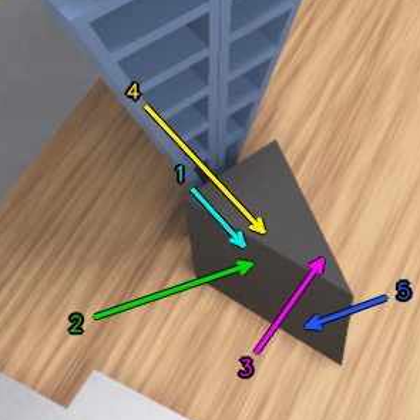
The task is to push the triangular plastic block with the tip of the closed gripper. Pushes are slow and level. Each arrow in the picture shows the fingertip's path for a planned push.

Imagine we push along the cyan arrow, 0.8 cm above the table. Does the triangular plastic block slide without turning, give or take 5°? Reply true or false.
true
